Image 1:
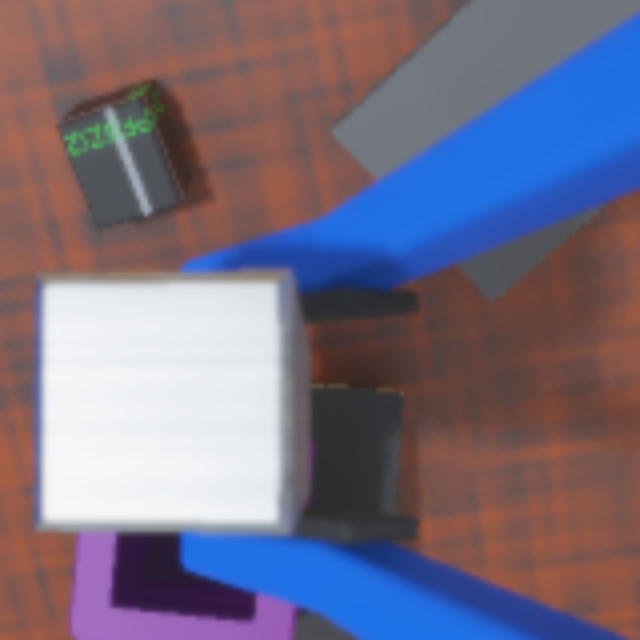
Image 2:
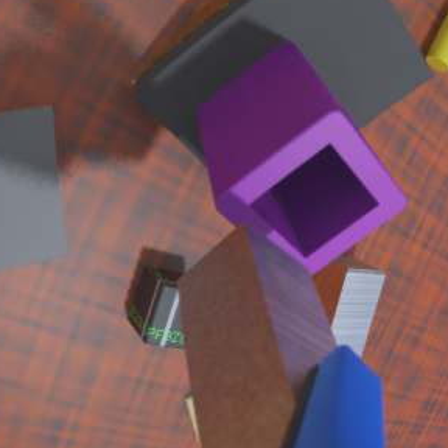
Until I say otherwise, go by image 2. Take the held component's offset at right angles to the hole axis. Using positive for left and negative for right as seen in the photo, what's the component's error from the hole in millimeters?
+21.5 mm

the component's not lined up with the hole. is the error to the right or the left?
to the left

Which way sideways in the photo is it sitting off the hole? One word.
left

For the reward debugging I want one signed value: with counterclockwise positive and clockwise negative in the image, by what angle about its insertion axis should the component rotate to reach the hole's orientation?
-5°

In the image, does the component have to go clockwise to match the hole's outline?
Yes.
